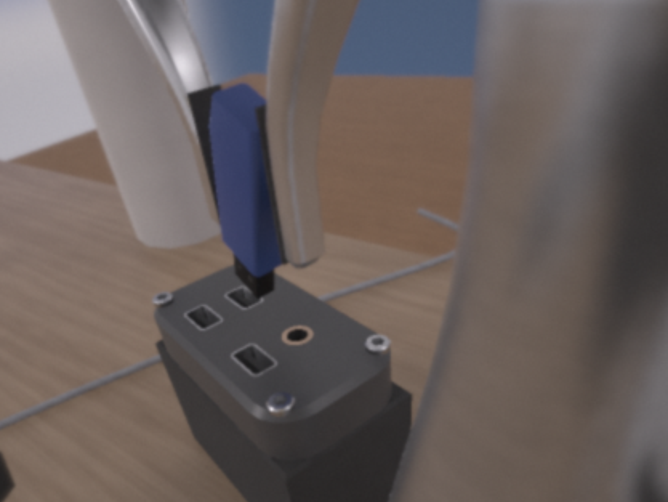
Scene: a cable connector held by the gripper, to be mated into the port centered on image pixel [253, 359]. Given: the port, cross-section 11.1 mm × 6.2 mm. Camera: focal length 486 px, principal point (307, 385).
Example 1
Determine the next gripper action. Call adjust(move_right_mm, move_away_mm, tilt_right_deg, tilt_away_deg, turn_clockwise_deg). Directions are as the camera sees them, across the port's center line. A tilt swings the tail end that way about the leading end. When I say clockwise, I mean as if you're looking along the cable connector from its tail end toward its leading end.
adjust(-4.6, -13.3, -6, 22, 0)
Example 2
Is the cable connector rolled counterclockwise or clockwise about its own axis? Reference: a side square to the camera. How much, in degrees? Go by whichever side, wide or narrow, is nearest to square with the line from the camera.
counterclockwise, 33°
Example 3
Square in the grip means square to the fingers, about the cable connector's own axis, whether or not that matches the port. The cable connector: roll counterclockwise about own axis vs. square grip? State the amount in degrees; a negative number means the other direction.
-1
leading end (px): (254, 281)
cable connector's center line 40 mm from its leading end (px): (248, 132)
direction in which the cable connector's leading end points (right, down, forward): [-0.07, 0.47, 0.88]
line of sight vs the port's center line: 53°
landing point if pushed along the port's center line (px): (264, 325)
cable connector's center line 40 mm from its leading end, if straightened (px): (214, 101)
